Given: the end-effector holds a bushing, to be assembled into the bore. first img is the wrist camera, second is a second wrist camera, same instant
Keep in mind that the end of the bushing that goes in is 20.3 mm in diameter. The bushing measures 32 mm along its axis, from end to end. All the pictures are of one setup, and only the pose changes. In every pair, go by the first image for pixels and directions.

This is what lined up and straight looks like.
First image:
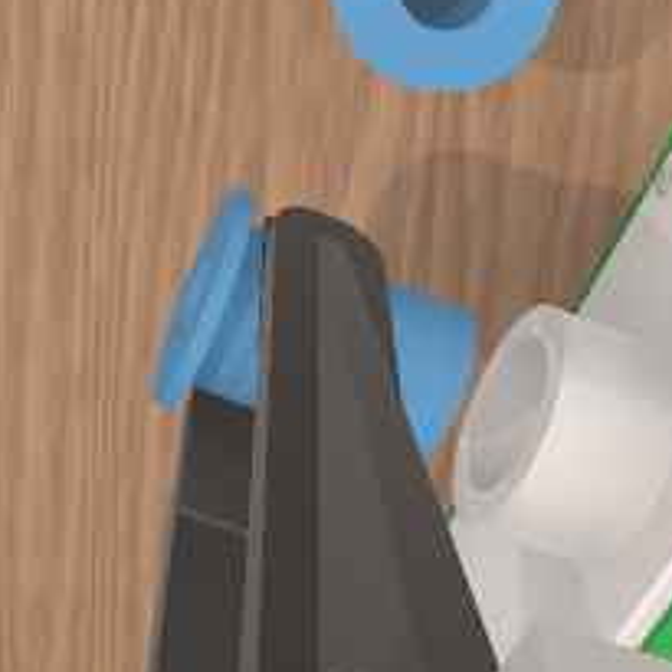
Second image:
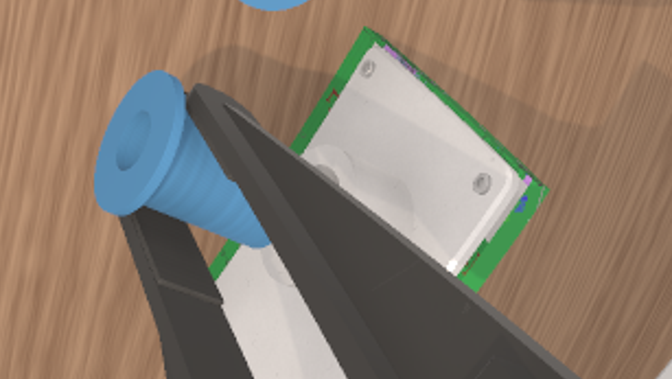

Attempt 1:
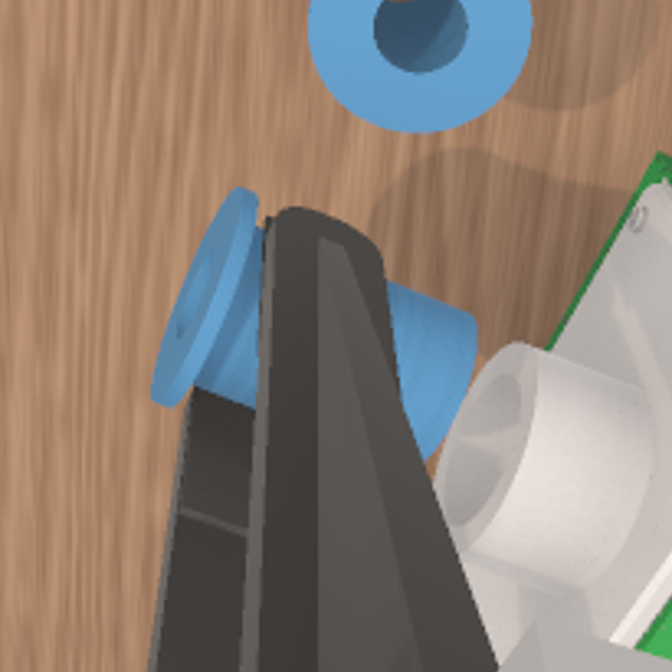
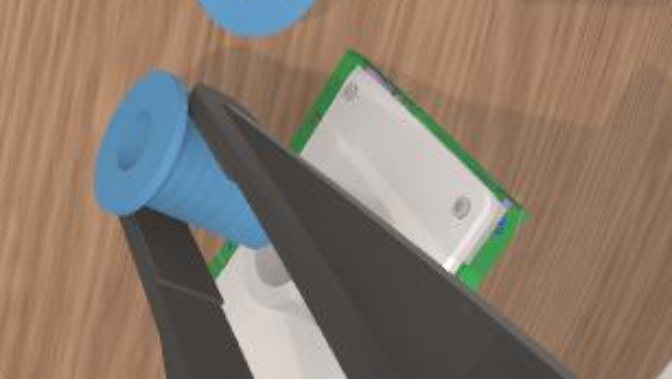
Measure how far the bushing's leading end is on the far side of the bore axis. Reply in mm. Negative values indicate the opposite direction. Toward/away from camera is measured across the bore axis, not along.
-2.8

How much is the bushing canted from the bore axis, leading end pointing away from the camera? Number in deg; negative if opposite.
+1
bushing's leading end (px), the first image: (437, 389)

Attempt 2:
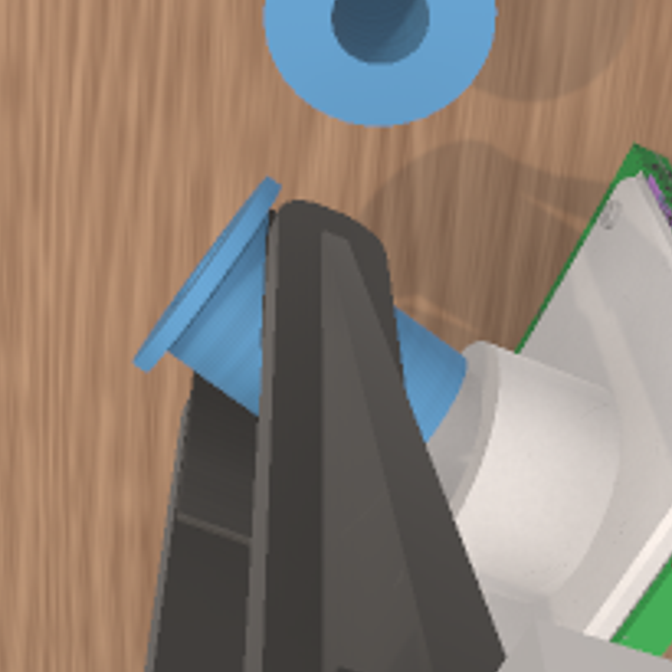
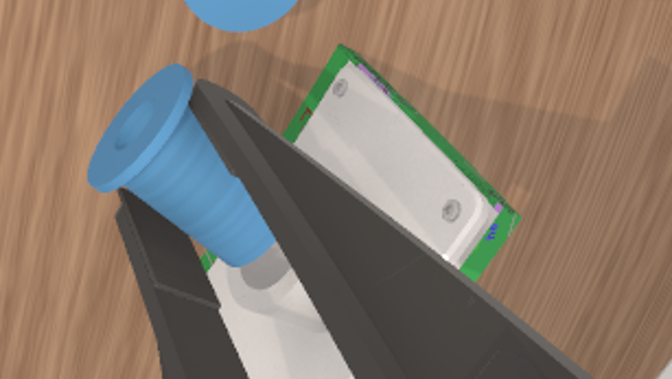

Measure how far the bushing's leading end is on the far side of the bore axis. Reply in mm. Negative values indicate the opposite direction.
-1.3

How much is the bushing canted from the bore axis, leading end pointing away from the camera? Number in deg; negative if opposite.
-4
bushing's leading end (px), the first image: (415, 424)

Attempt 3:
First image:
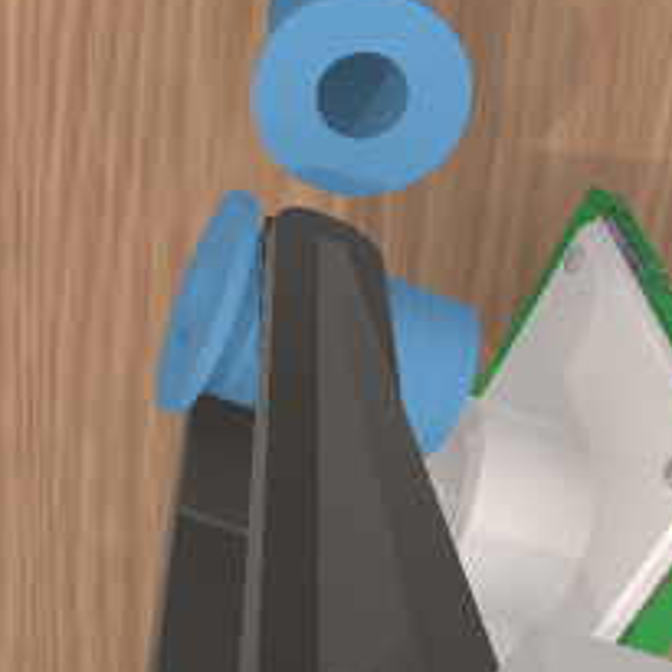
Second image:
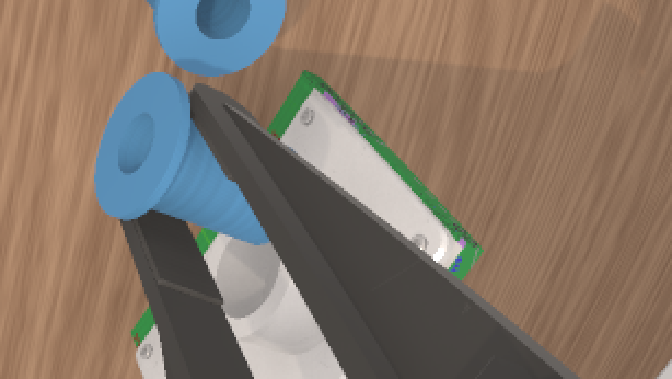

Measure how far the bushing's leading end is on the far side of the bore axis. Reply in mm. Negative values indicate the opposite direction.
-9.4

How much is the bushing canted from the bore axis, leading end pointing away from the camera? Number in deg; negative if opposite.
0
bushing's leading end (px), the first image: (439, 381)
